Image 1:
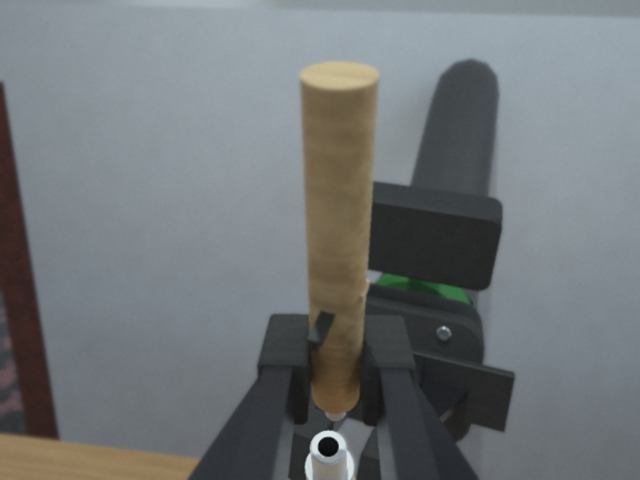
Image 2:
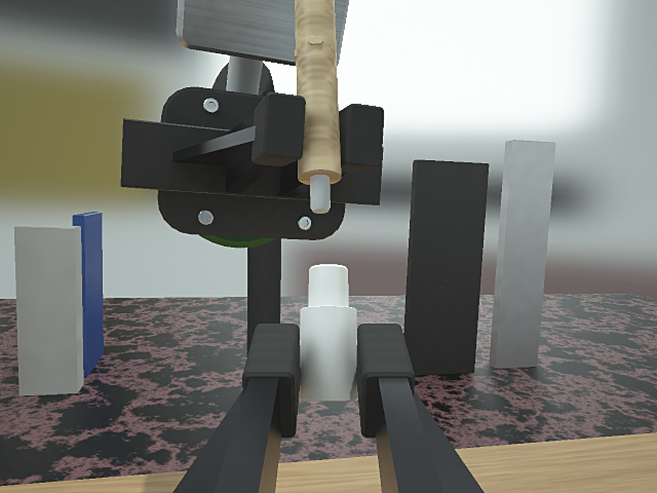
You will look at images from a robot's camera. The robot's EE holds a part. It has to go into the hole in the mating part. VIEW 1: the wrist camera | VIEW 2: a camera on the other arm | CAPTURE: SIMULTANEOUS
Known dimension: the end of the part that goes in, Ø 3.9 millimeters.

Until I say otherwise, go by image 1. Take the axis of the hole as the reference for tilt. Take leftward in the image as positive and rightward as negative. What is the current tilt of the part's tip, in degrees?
2°

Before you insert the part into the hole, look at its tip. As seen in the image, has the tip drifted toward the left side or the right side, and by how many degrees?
The left side, 2 degrees

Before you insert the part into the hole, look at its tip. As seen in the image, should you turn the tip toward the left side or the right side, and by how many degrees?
The right side, 2 degrees

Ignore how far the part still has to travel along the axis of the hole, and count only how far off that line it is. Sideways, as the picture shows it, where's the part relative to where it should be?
Too far right

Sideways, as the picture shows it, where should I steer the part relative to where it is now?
Further left
